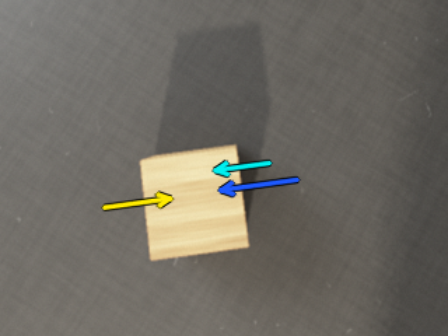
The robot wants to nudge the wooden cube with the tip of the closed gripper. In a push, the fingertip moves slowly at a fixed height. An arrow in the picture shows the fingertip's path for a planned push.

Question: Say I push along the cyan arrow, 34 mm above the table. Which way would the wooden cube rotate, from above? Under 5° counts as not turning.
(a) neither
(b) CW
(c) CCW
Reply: c
